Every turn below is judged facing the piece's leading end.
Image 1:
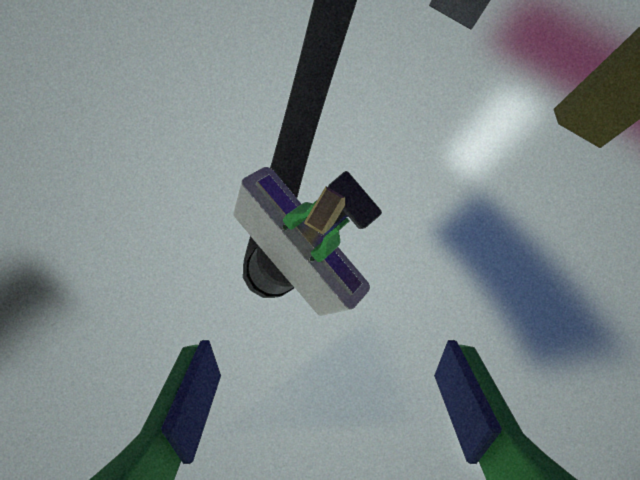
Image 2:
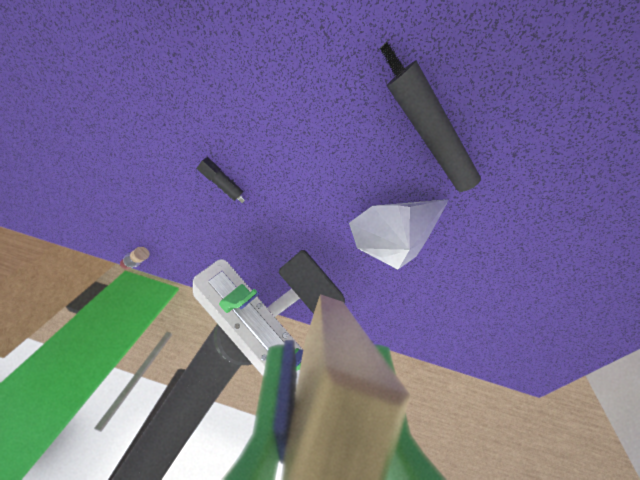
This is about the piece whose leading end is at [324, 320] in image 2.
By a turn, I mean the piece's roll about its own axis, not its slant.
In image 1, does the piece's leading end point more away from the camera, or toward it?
Toward

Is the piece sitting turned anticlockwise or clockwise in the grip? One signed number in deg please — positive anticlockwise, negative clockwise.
18
